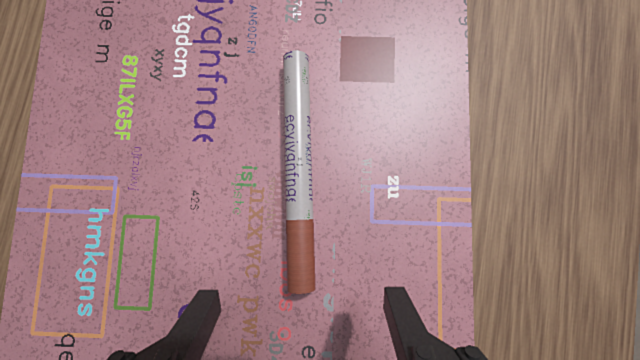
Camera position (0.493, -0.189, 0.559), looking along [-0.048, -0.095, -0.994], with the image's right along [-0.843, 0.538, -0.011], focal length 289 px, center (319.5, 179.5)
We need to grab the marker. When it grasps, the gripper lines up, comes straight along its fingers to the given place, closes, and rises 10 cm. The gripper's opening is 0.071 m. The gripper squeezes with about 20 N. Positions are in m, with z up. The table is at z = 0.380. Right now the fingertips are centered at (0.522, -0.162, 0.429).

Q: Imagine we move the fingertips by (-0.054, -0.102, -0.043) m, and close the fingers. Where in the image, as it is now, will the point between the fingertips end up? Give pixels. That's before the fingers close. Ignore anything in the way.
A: (293, 87)

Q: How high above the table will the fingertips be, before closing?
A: 0.006 m

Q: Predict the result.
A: It's held firmly, and lifts cleanly.

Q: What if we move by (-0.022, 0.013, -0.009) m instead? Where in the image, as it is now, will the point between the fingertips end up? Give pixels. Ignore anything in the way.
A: (358, 292)

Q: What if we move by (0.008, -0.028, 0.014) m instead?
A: (242, 259)
